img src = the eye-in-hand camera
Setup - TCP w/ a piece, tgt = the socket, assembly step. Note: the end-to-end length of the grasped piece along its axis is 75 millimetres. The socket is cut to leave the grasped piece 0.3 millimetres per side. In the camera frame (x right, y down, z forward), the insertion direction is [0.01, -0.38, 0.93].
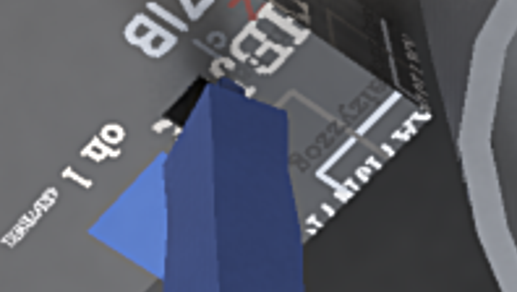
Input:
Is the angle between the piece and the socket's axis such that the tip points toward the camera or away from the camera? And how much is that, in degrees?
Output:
Toward, 4°

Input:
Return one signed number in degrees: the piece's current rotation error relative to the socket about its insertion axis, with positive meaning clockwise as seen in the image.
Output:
-14

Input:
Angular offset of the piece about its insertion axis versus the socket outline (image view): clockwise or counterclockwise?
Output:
counterclockwise

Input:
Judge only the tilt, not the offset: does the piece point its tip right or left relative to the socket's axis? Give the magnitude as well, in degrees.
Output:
Left, 1°

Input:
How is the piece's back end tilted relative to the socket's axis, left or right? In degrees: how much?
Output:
Right, 1°

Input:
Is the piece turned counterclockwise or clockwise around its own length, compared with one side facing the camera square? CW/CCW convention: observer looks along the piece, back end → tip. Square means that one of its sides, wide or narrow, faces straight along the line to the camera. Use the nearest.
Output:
Clockwise

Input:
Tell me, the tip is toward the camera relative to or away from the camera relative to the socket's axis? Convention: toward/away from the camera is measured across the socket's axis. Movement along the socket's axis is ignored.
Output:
Toward
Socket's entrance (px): [194, 104]
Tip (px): [221, 86]
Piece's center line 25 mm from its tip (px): [232, 289]
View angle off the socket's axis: 34°
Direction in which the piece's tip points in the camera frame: [-0.01, -0.43, 0.90]
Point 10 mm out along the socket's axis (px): [195, 172]

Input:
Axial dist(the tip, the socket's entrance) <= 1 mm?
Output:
Yes
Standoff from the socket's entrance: 0.2 mm
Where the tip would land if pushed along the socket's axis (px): [221, 85]
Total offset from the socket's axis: 3.1 mm
